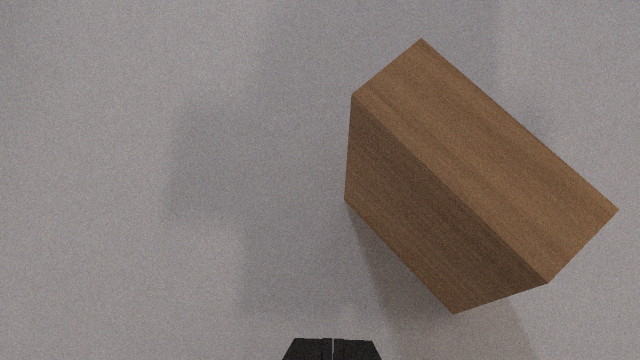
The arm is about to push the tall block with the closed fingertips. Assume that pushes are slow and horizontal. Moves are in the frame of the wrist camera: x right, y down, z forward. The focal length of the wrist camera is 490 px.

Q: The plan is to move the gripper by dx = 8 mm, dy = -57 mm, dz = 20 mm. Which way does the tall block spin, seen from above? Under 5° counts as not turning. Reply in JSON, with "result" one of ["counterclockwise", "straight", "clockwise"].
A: {"result": "clockwise"}

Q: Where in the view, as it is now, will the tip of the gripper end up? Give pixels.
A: (360, 130)
